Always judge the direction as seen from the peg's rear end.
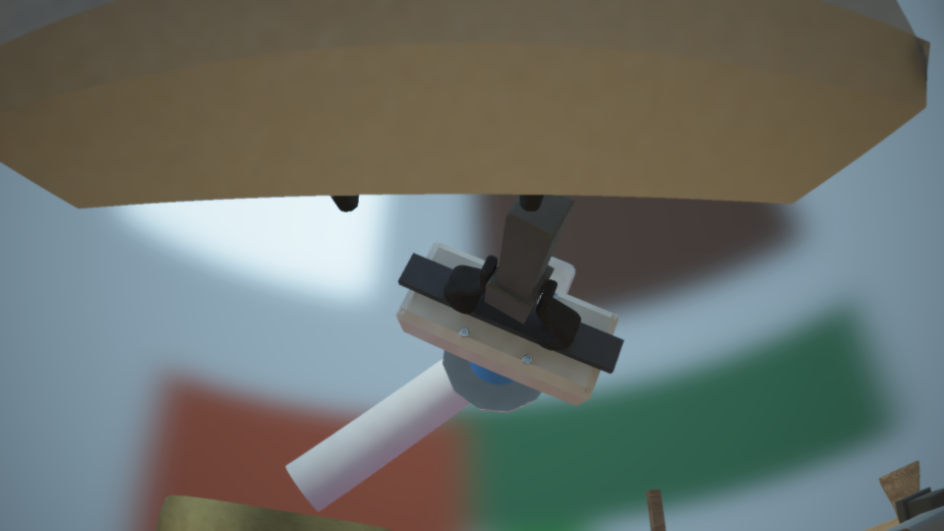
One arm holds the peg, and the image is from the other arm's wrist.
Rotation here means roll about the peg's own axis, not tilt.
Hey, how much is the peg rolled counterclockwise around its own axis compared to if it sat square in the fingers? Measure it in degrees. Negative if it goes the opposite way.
7
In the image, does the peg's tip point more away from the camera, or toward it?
Toward
